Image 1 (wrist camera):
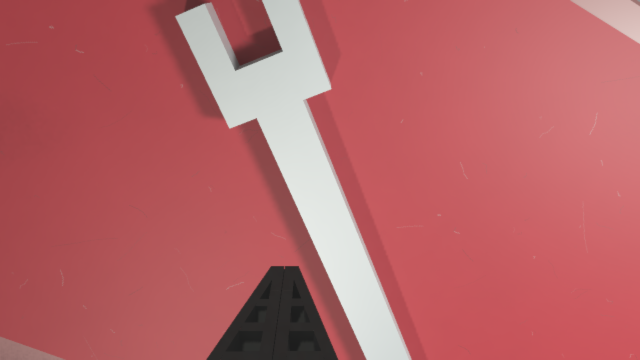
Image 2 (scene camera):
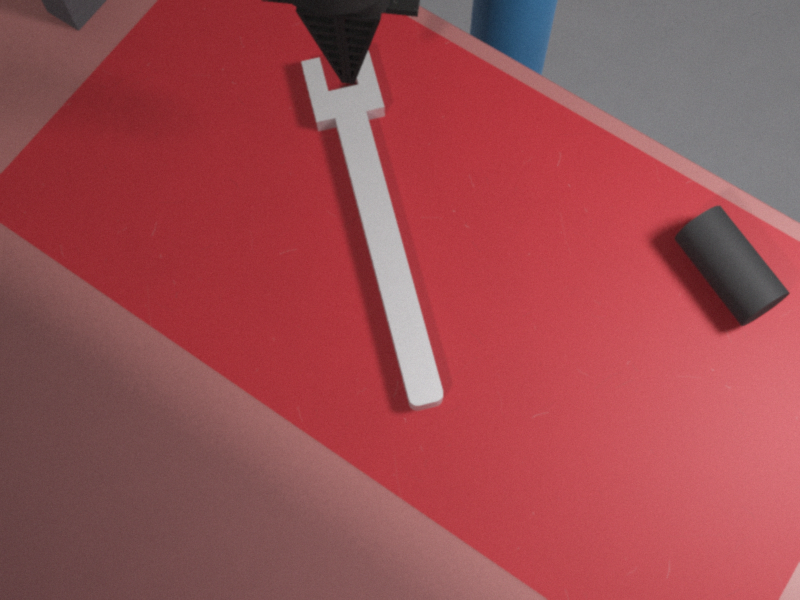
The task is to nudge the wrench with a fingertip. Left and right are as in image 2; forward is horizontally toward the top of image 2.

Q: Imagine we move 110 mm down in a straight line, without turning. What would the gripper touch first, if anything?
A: The wrench
